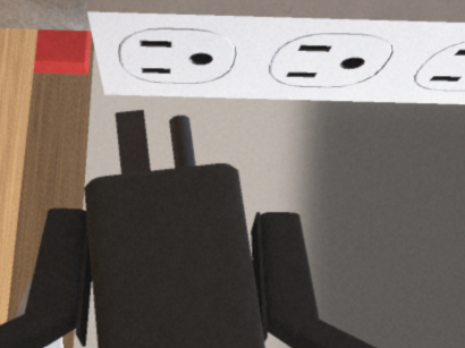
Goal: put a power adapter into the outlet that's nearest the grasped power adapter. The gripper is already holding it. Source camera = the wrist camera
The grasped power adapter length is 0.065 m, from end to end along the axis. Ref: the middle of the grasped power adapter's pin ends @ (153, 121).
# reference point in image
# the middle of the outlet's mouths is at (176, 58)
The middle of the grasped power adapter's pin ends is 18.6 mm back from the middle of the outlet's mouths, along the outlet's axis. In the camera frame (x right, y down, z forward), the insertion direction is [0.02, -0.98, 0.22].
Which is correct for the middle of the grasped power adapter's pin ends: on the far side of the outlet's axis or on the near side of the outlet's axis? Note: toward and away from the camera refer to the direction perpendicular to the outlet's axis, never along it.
Near side

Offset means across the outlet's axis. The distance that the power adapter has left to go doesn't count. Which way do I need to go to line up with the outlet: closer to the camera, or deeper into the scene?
Deeper into the scene.

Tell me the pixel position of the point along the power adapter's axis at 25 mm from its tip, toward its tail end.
(166, 226)

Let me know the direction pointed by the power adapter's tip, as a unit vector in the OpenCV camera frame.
[-0.12, -0.97, 0.22]

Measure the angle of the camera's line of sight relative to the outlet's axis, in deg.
60°

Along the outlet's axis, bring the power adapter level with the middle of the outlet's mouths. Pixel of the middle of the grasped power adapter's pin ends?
(155, 48)
